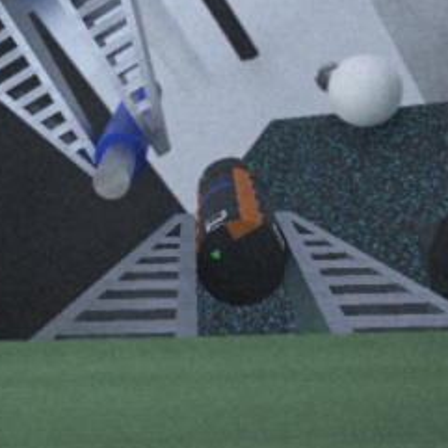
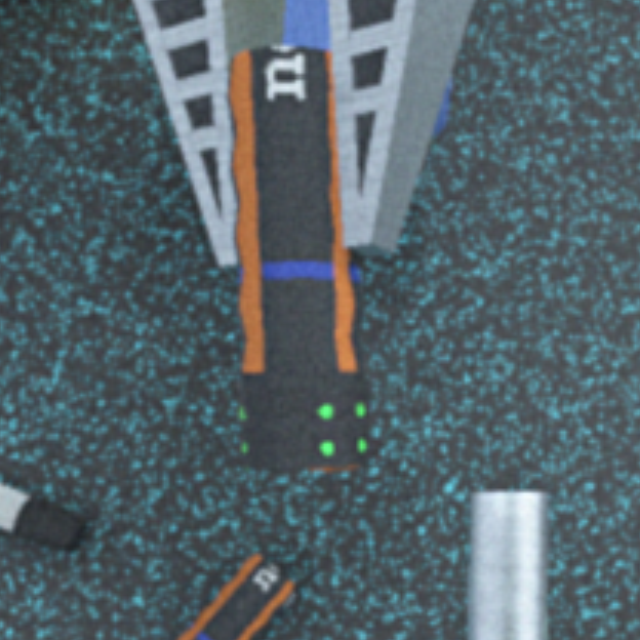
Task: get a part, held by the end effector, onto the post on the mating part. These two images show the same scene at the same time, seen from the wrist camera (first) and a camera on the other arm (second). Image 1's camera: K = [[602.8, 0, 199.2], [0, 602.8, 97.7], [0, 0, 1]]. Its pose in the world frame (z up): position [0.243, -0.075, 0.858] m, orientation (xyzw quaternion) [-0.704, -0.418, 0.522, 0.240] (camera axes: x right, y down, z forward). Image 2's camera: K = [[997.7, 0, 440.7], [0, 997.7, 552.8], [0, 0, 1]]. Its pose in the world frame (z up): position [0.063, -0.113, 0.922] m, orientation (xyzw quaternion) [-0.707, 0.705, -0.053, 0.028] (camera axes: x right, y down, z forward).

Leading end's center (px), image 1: (230, 189)
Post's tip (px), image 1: (111, 181)
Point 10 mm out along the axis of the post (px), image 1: (106, 194)
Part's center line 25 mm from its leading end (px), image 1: (234, 215)
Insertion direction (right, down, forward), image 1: [-0.02, -0.20, 0.98]
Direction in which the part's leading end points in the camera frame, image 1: [0.02, -0.10, 0.99]
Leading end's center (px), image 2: (307, 466)
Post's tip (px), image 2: (509, 492)
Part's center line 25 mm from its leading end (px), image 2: (300, 294)
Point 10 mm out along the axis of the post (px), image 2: (509, 415)
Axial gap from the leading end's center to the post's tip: 3.8 mm
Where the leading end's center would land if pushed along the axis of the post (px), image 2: (307, 491)
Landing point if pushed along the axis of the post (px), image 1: (230, 185)
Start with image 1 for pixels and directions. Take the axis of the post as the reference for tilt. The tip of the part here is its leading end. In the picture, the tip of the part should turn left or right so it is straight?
left
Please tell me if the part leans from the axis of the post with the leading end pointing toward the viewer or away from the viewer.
Away
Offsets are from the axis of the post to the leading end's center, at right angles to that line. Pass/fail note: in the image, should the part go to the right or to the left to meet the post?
To the left
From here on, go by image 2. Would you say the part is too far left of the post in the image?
Yes
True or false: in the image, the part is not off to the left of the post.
False
